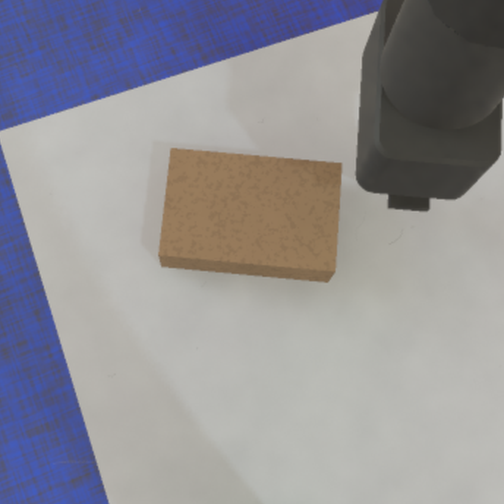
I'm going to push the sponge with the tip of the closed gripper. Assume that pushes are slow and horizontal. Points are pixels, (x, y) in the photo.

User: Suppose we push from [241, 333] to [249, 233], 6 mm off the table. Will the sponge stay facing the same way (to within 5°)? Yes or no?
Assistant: Yes
